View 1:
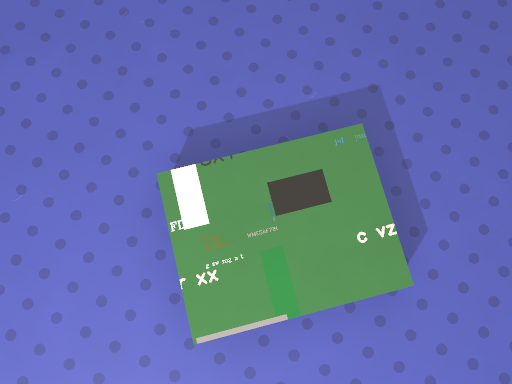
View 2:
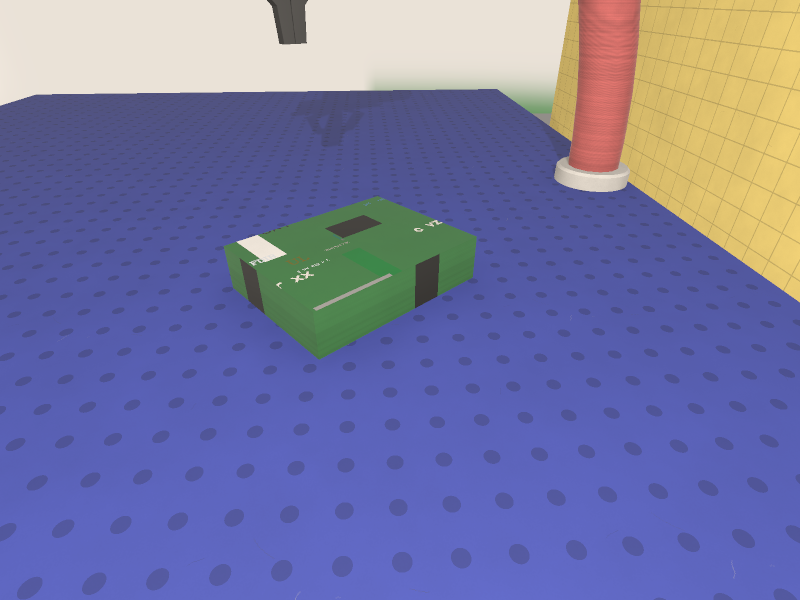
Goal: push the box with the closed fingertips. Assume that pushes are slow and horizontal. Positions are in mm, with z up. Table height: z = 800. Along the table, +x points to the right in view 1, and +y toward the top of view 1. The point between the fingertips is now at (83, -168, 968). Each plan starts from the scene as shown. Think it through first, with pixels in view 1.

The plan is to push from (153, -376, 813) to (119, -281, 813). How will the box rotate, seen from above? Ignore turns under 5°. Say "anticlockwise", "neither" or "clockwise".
Center of mass: (280, 231)
Path: (386, 340) to (336, 214)
Looking along the push, its line passes 47 mm right of the center of mass.
Pushing on the right turns it counterclockwise.
Answer: anticlockwise

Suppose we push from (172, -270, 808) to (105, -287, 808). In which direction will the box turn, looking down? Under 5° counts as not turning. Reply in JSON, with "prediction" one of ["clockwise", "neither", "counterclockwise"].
Center of mass: (280, 231)
Path: (399, 201) to (318, 222)
The line of the push goes through the center of mass.
That leaves almost no lever to turn it.
Answer: {"prediction": "neither"}
